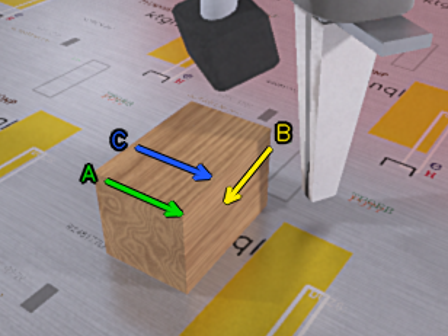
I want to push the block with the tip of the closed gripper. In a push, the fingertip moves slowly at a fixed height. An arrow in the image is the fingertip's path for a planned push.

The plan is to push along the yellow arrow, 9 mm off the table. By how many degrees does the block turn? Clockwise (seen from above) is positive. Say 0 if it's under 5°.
13

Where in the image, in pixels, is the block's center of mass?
(189, 190)

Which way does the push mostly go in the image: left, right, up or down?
down

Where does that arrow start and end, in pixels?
From (269, 149) to (226, 201)
